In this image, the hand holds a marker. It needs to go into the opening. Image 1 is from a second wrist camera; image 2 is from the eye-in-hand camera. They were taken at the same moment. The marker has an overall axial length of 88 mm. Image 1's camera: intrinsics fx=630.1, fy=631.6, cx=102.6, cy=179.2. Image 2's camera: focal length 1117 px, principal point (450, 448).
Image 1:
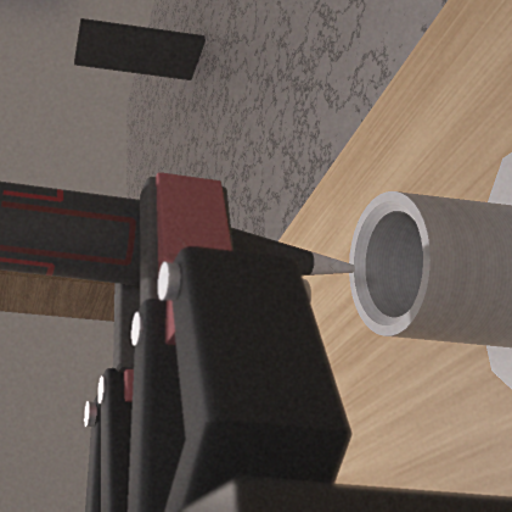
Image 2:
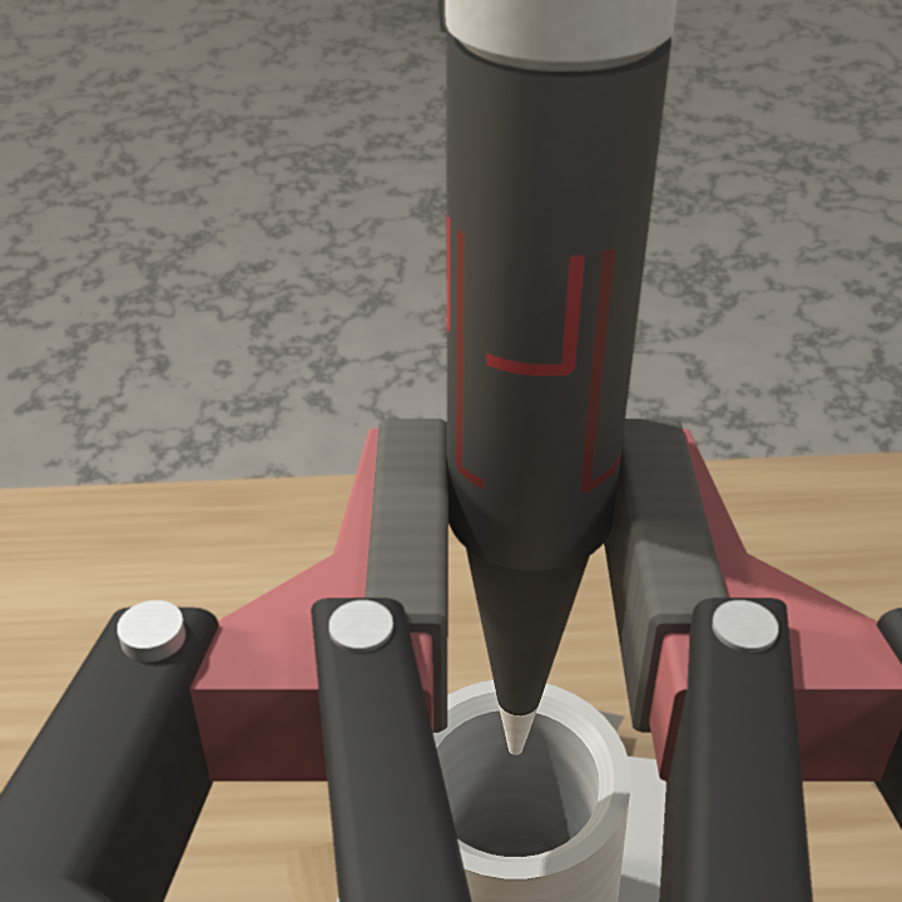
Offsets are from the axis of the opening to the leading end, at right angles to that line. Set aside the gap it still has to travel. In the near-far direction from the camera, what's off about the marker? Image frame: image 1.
It's too near the camera.

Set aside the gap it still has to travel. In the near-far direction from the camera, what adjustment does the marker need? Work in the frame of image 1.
Move it farther from the camera.

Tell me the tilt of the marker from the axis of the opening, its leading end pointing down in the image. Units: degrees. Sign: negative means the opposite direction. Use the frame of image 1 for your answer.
1

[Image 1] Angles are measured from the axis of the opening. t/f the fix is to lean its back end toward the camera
false
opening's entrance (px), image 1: (385, 262)
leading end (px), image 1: (352, 268)
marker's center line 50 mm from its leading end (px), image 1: (91, 236)
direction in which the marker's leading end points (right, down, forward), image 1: [0.98, 0.13, 0.13]
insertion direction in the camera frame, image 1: [0.99, 0.11, 0.10]
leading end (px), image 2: (515, 749)
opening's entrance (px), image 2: (513, 770)
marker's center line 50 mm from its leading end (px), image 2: (537, 384)
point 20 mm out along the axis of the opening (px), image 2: (513, 657)
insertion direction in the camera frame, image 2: [0.03, 0.78, 0.62]
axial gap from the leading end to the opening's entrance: 7.1 mm
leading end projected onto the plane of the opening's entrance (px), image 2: (515, 786)
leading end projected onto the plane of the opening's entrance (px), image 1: (388, 272)

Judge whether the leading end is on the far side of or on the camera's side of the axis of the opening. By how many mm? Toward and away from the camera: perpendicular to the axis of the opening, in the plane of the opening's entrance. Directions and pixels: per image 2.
camera's side, 2.2 mm
